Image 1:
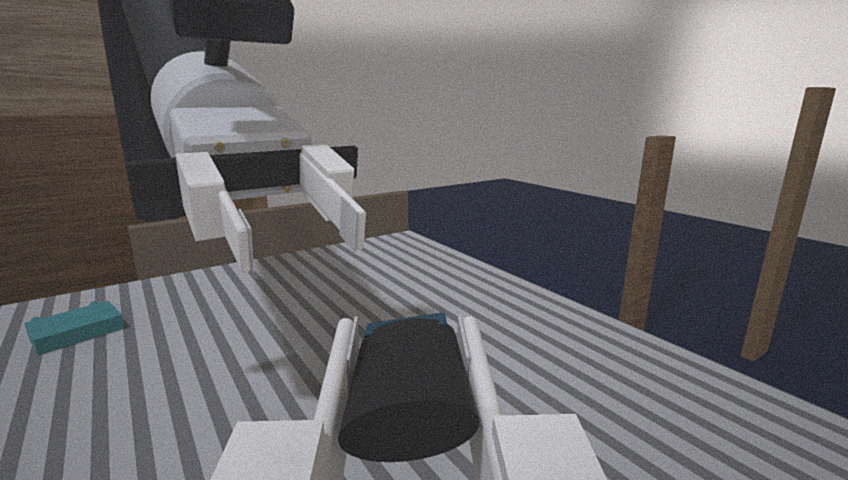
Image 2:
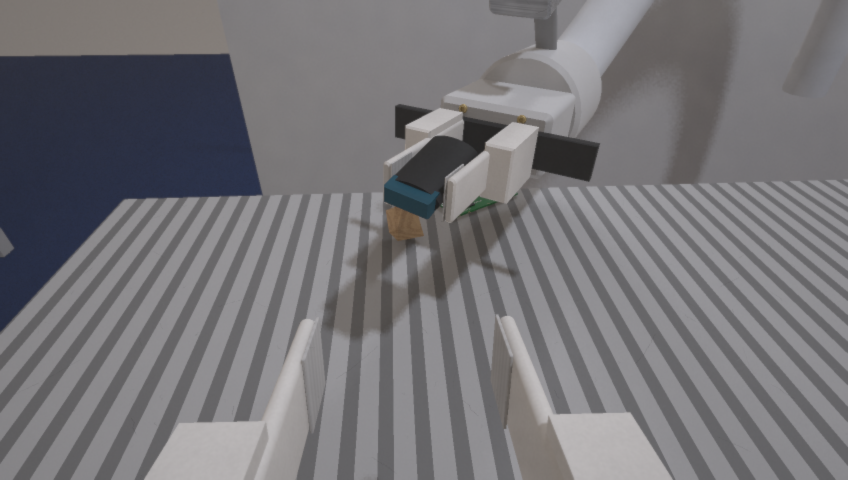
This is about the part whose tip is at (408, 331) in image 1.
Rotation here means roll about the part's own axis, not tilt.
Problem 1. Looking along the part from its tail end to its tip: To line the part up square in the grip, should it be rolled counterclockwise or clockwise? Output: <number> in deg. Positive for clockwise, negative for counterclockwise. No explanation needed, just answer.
8
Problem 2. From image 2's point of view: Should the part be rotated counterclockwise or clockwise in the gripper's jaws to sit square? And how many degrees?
Counterclockwise, 8°
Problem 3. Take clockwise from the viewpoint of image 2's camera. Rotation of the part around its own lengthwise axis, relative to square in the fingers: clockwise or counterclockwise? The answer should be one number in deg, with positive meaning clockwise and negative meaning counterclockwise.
8
